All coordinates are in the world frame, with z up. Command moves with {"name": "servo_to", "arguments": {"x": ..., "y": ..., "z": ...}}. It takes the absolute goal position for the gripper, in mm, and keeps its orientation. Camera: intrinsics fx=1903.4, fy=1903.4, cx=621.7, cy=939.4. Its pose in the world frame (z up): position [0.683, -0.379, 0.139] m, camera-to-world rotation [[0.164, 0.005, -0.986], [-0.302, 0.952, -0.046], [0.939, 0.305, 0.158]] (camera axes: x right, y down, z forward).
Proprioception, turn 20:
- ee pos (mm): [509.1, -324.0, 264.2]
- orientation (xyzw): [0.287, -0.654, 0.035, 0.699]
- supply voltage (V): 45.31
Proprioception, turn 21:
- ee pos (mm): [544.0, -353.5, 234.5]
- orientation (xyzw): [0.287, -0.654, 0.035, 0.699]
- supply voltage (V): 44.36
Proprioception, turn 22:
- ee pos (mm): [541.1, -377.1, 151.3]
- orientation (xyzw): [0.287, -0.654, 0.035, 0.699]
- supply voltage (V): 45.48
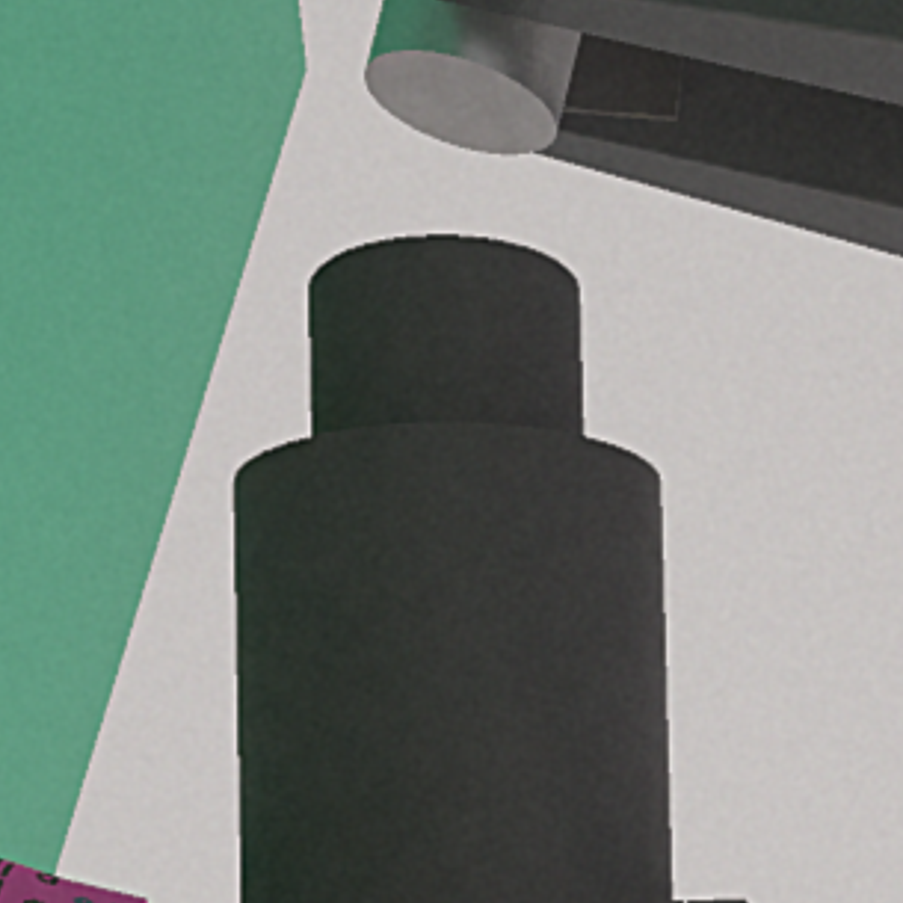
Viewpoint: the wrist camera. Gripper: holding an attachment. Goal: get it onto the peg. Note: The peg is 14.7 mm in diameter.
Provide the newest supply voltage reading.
45.48 V
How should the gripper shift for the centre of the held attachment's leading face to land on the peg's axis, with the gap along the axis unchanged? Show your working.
Now at [541.1, -377.1, 151.3]
Move by [-0.2, 0.1, -2.1]
x: 541.1 - 0.2 = 540.9
y: -377.1 + 0.1 = -377.0
z: 151.3 - 2.1 = 149.2
Answer: {"name": "servo_to", "arguments": {"x": 540.9, "y": -377.0, "z": 149.2}}
